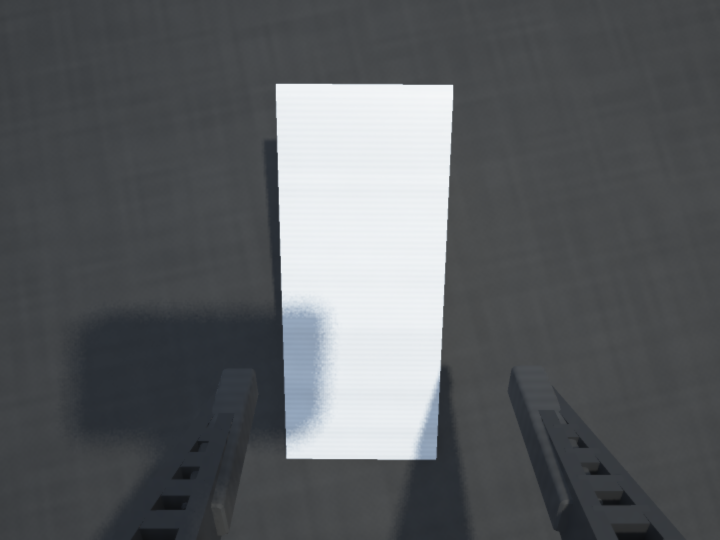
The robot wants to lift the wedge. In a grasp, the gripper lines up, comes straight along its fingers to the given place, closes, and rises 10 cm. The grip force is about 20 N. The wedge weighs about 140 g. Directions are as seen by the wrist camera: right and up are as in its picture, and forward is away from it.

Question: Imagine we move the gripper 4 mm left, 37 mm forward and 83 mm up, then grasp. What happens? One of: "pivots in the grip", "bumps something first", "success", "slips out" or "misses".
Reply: success
